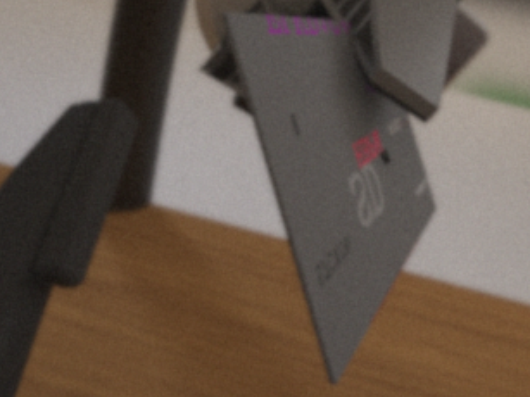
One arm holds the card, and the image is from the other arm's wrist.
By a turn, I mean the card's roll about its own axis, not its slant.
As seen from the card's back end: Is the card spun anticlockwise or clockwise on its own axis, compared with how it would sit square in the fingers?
Anticlockwise
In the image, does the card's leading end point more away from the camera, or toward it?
Toward
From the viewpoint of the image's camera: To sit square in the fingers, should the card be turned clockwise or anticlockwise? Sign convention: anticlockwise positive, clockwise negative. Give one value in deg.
30
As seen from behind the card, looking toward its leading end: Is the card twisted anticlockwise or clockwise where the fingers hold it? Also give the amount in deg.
30 degrees anticlockwise
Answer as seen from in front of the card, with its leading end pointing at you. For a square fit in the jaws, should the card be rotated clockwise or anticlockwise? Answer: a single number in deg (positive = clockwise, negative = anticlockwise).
-30
